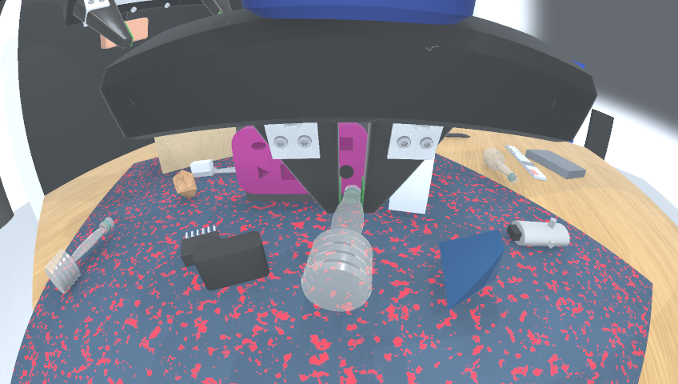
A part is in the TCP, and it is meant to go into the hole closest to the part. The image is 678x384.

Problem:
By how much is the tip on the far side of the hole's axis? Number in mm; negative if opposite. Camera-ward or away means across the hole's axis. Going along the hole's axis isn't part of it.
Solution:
+0.3
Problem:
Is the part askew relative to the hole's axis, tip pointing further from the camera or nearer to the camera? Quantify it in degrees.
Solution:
further, 1°
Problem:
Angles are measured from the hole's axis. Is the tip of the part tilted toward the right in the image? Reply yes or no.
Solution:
yes
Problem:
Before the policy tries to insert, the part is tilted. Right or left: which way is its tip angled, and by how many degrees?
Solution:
Right, 7 degrees
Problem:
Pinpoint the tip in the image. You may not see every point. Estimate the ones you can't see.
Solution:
(352, 191)
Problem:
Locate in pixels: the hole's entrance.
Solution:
(346, 171)
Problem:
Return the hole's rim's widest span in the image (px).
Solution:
15 px
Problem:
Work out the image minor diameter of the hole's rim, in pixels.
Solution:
14 px
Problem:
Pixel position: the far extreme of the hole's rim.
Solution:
(346, 178)
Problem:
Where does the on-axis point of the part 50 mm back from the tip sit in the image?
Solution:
(340, 260)
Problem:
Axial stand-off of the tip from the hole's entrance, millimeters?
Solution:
25.6 mm
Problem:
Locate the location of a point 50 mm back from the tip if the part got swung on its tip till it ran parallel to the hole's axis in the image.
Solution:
(358, 261)
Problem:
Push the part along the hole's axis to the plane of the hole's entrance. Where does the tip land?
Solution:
(351, 172)
